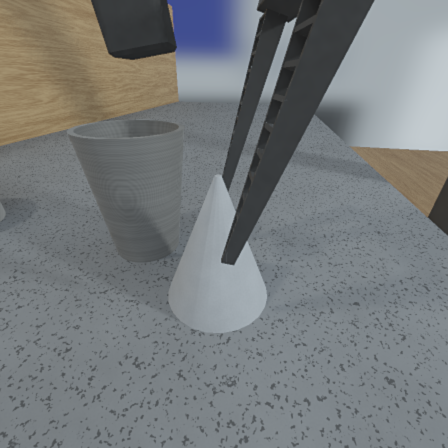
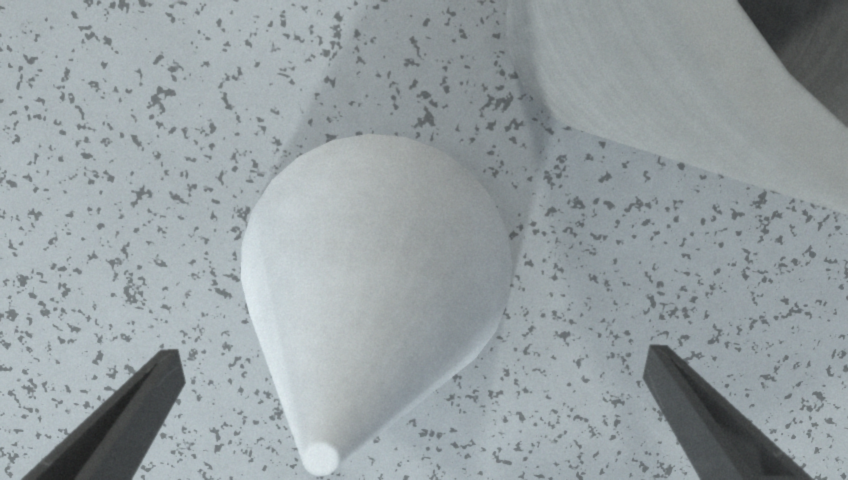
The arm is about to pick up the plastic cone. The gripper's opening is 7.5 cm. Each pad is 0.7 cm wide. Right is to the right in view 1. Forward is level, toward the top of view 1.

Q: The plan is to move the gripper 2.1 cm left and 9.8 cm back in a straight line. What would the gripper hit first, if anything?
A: The plastic cone
